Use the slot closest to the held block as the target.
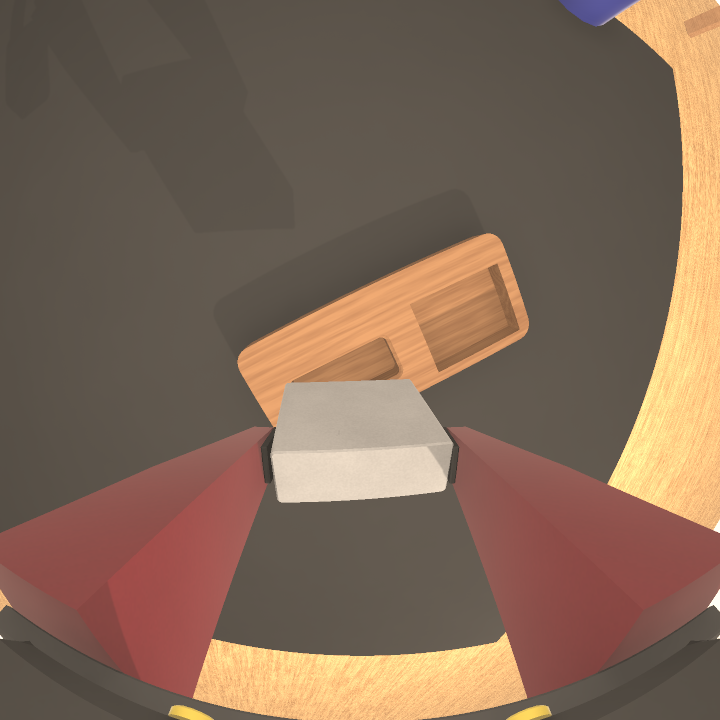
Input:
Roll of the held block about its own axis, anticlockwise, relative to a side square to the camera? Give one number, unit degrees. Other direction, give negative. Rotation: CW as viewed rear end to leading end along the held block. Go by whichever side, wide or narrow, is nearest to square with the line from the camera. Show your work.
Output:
Across its leading end, its midline runs from (287, 403) to (408, 399)
Square to the camera, that would run from (289, 413) to (408, 389)
So it's rolled about 10° clockwise
Answer: -10
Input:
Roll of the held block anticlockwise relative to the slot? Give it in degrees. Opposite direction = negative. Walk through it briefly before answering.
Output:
Across its leading end, its midline runs from (287, 403) to (408, 399)
Matched to the slot, that would run from (295, 426) to (404, 375)
So it's rolled about 26° clockwise
Answer: -26
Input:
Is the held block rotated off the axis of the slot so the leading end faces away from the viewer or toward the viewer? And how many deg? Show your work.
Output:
If it were straight, the held block would be seen about 22° from end-on
It's seen about 26° from end-on
Its rear end leans 26 - 22 = 4° away from the viewer, so its leading end points toward the viewer
Answer: 4 deg toward
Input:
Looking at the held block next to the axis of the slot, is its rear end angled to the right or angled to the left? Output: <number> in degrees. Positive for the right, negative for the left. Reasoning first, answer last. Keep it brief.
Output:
Leading end at (349, 401)
50 mm back along its center line: (362, 465)
If it were straight, that would be at (360, 456)
The difference has a component of 0.3 px to the right
At about 3.0 px/mm, that's 0.3 / 3.0 = 0.1 mm
Its rear end leans asin(0.1 / 50) = 0° that way
Answer: 0
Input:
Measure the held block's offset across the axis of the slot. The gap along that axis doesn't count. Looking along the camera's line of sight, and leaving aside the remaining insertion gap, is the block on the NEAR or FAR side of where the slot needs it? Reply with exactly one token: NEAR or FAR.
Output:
NEAR
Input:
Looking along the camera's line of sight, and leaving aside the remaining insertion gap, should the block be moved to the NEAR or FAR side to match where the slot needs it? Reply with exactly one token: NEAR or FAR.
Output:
FAR
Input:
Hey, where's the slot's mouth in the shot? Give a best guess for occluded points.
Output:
(345, 378)
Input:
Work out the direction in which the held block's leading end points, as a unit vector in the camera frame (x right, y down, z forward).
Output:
[-0.12, -0.32, 0.94]
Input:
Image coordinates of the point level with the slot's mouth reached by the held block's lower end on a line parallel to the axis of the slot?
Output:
(344, 376)
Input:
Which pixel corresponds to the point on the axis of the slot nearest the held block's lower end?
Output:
(350, 404)
